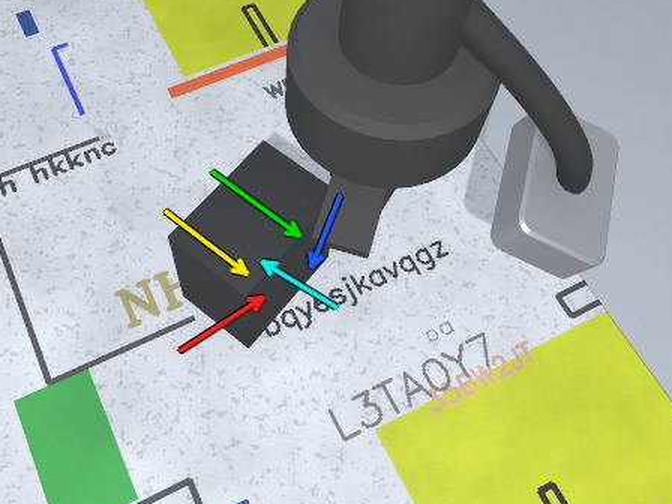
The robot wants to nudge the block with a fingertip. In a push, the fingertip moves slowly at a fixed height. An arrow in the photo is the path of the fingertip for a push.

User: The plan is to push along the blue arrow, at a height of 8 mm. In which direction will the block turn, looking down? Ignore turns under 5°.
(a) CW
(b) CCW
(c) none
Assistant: a
